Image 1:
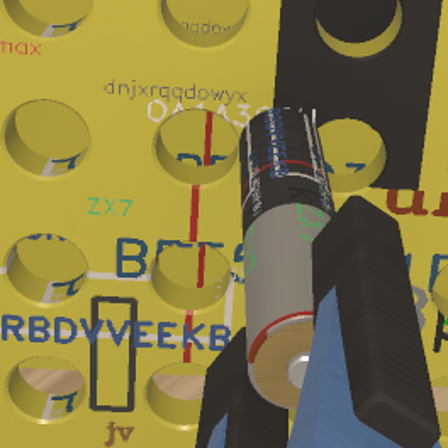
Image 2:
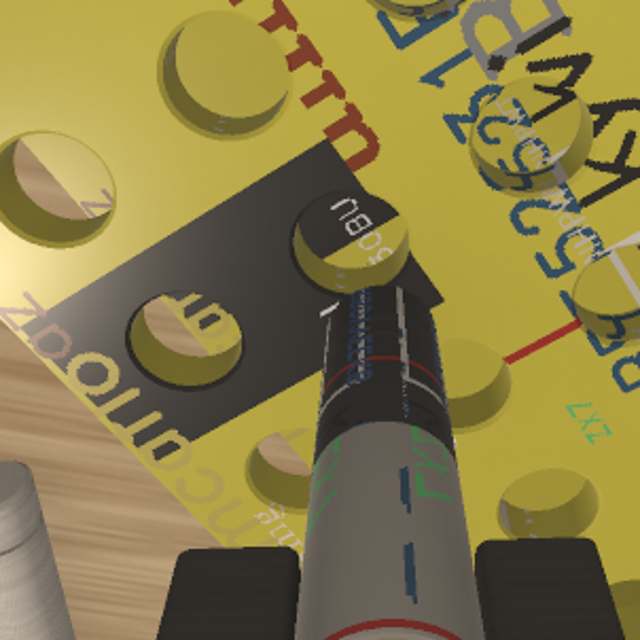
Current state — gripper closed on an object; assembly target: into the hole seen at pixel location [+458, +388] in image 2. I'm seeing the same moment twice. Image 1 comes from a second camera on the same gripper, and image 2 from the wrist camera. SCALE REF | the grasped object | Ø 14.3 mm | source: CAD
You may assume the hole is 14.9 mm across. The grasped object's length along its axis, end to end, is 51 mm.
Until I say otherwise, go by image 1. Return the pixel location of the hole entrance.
(196, 149)

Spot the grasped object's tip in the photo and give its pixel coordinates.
(279, 142)

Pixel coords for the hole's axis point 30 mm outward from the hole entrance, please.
(176, 253)

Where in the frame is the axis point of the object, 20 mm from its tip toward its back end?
(288, 212)

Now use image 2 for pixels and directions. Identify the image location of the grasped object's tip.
(381, 333)

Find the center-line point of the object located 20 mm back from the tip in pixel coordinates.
(384, 432)

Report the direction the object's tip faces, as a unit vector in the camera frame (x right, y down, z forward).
[-0.02, -0.27, 0.96]

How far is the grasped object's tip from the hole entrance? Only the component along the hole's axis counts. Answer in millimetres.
1.9 mm

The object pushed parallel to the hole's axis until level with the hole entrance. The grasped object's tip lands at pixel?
(381, 324)

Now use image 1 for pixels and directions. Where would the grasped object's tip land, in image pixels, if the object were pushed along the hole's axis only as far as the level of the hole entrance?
(279, 137)

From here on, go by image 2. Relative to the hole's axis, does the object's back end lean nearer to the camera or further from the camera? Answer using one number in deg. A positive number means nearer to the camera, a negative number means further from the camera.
+5

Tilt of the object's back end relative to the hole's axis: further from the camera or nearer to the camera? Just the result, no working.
nearer

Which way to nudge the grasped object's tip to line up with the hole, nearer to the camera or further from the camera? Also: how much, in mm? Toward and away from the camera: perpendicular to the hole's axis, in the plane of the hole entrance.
11.5 mm further

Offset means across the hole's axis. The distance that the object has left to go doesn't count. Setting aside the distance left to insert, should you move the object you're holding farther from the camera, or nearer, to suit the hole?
Farther

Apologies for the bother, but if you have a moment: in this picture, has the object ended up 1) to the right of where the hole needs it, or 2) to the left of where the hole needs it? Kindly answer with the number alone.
2

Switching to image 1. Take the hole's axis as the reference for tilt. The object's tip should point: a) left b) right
b

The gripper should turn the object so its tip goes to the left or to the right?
So the tip goes to the right.

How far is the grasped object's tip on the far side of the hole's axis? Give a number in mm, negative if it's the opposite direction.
-3.7
